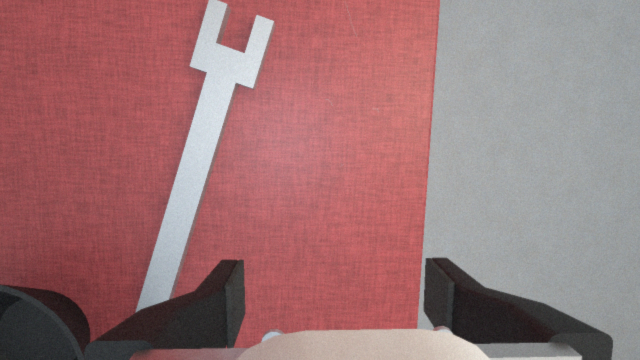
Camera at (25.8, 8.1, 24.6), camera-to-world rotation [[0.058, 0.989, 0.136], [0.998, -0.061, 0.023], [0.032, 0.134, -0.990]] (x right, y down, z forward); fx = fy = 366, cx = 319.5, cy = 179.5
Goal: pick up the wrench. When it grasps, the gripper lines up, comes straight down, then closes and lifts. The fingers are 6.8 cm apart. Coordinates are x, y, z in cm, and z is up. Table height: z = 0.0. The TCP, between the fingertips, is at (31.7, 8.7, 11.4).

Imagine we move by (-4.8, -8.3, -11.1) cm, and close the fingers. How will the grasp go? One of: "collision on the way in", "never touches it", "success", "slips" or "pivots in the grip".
success

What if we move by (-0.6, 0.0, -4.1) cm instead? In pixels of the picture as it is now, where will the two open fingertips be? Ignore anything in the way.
(259, 239) and (398, 238)

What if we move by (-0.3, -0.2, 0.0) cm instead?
(240, 278) and (419, 276)
